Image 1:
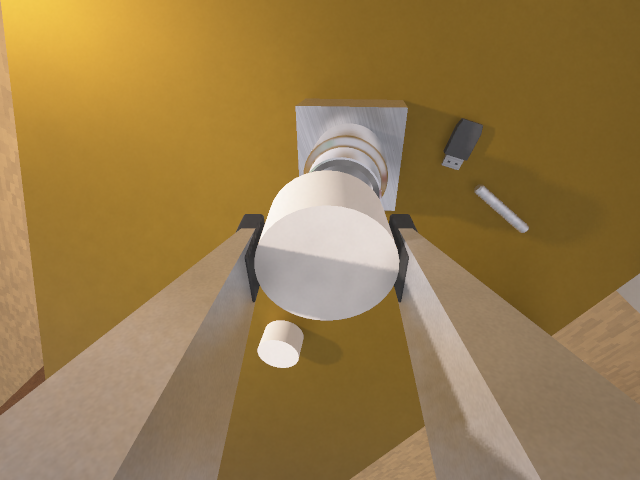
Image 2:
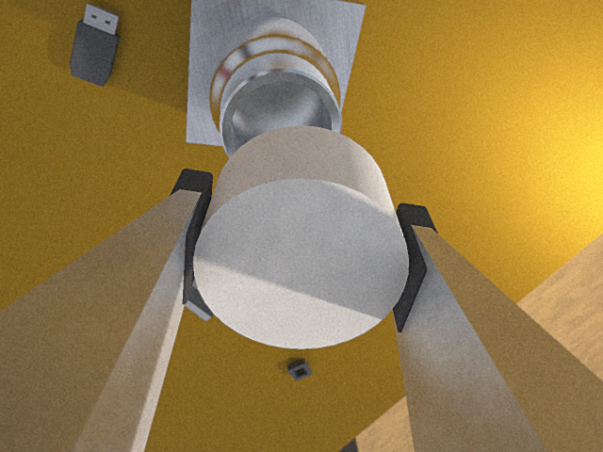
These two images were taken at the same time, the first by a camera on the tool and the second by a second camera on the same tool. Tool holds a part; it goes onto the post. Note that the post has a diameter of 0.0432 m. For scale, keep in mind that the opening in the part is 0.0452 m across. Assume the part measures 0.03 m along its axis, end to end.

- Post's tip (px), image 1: [341, 197]
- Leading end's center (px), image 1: [326, 225]
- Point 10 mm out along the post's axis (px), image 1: [339, 204]
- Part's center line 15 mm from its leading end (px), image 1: [326, 245]
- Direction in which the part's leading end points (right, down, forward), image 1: [0.00, -0.54, 0.84]
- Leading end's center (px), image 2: [301, 207]
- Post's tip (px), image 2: [282, 131]
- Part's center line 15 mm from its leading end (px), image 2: [301, 237]
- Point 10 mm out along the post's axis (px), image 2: [284, 143]
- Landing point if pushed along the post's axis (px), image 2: [287, 145]
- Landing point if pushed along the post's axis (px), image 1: [336, 188]
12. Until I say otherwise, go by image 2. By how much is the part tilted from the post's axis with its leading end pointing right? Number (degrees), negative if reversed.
+6
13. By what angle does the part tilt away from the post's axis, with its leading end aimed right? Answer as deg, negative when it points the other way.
+6
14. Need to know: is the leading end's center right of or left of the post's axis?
Right
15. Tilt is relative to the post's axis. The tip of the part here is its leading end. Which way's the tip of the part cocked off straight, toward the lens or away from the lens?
Away
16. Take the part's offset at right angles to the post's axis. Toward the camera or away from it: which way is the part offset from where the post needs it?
Away
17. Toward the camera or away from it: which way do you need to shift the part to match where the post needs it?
Toward
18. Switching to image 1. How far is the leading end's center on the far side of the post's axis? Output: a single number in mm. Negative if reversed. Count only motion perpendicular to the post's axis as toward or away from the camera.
-4.3
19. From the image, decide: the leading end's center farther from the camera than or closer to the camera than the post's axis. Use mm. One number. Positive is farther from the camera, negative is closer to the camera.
-4.3
